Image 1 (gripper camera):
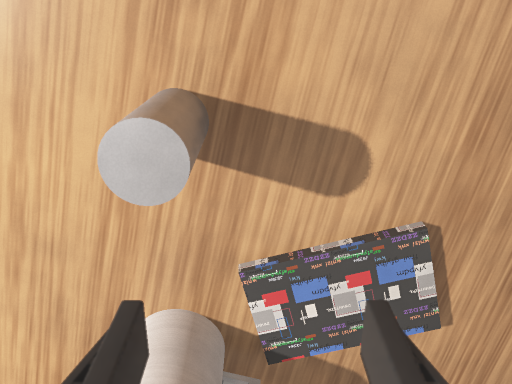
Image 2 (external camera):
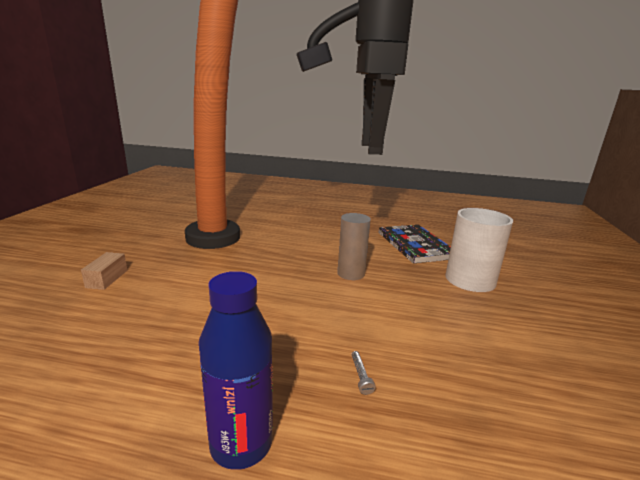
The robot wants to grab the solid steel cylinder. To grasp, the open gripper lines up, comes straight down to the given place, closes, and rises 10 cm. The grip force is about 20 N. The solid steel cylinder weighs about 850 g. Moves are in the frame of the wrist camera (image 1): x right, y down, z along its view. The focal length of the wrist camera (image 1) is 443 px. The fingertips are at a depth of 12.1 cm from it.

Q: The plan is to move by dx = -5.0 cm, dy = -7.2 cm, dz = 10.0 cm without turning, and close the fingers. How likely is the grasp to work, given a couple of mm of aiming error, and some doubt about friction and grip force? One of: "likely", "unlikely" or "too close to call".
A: likely
